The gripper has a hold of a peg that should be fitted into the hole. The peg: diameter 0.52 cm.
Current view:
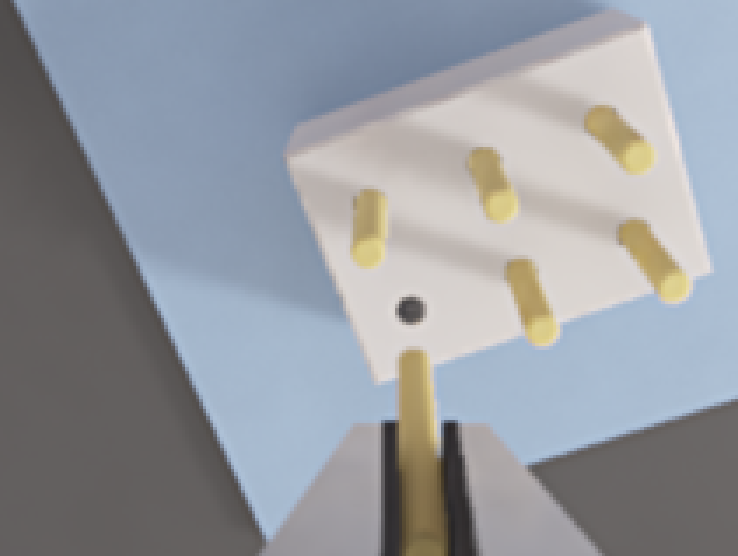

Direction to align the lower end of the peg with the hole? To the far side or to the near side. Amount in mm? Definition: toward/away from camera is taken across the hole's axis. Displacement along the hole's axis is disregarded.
2.8 mm to the far side
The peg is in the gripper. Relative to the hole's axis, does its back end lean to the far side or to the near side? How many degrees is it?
0 degrees
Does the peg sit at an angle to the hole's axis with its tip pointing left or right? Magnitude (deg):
0 degrees
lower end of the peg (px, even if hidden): [413, 361]
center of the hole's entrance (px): [410, 311]
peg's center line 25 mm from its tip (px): [417, 434]
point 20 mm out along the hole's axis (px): [413, 352]
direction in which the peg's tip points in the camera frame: [0.00, -0.38, 0.92]
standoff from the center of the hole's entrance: 30.7 mm
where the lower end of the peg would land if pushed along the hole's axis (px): [409, 296]
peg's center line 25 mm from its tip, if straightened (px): [417, 434]
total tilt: 0 degrees
